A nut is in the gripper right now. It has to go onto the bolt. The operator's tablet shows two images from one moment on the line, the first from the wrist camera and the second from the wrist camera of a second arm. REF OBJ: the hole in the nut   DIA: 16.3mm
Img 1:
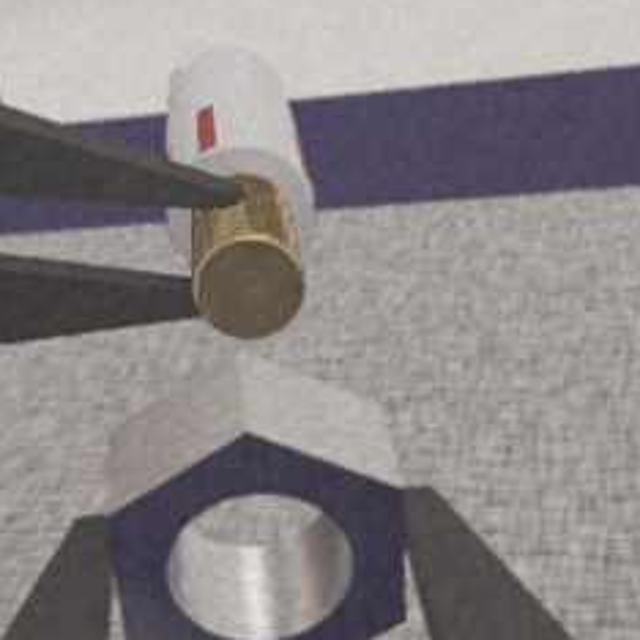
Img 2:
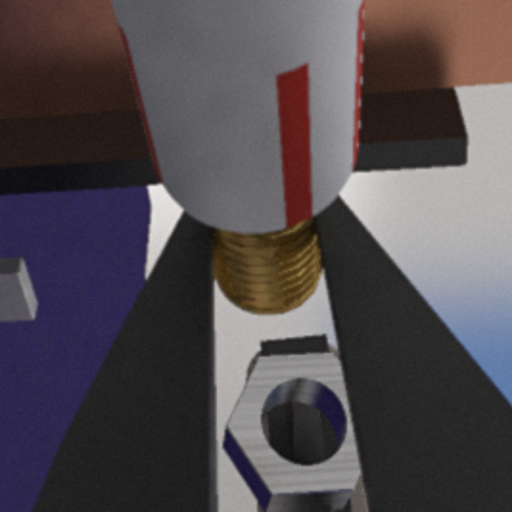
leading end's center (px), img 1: [249, 480]
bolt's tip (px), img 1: [249, 289]
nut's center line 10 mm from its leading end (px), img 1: [257, 544]
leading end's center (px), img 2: [304, 420]
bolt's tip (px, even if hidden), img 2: [267, 265]
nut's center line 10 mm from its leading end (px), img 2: [298, 437]
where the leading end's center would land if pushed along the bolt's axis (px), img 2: [296, 278]
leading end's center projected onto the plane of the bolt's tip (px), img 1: [229, 265]
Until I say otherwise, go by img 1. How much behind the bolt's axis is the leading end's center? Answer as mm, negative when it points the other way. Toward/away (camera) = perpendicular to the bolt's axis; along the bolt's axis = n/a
-3.8
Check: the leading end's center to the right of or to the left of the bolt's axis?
left
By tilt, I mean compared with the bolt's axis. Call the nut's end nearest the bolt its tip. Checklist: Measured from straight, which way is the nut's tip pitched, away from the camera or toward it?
The tip is pitched 8° toward the camera.
